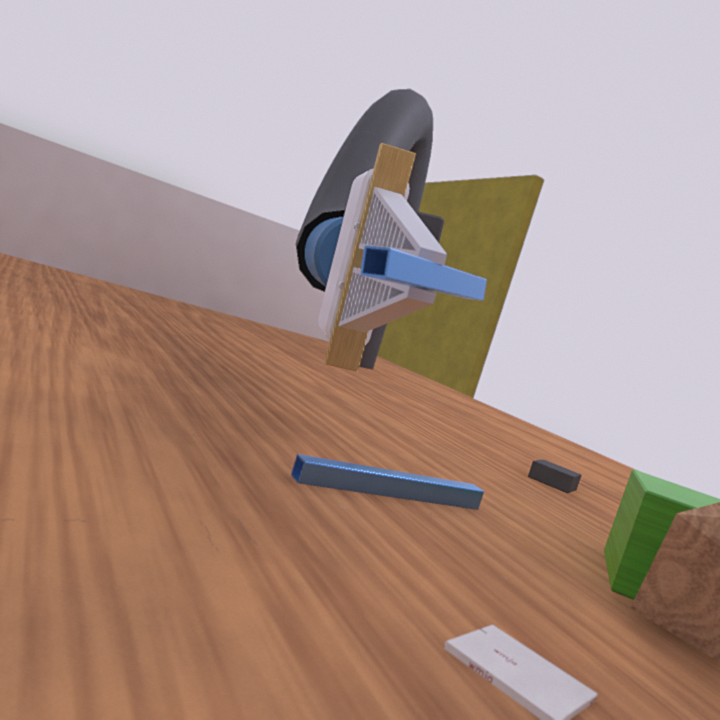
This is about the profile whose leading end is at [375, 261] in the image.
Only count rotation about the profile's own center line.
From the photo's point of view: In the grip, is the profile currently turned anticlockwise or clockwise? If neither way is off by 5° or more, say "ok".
anticlockwise
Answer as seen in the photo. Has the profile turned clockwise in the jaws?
no
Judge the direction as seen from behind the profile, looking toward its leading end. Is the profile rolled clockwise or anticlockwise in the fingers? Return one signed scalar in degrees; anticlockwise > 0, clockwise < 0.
-7
